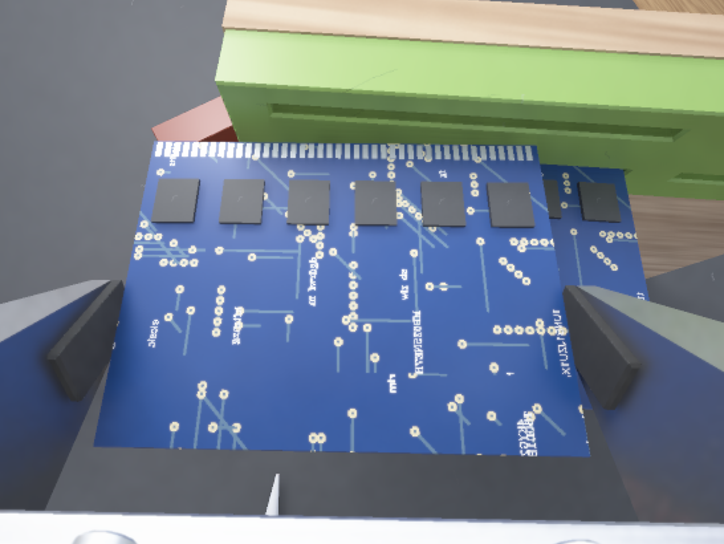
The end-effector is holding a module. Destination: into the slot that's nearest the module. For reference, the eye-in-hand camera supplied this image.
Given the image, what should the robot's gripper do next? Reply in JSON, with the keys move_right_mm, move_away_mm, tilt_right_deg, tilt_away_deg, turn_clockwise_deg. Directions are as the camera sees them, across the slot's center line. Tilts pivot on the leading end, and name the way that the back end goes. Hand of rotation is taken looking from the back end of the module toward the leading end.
{"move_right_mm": 28.0, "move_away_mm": -1.0, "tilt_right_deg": -3, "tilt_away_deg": -1, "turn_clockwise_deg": 1}
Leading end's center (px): (344, 144)
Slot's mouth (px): (474, 123)
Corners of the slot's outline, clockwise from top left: (272, 105), (682, 131), (670, 140), (275, 115)
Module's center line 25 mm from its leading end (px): (342, 250)
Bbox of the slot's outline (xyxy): [272, 105, 682, 140]
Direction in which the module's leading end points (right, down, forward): [0.02, -0.95, 0.32]
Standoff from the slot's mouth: 3.5 mm
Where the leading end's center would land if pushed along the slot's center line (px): (345, 131)
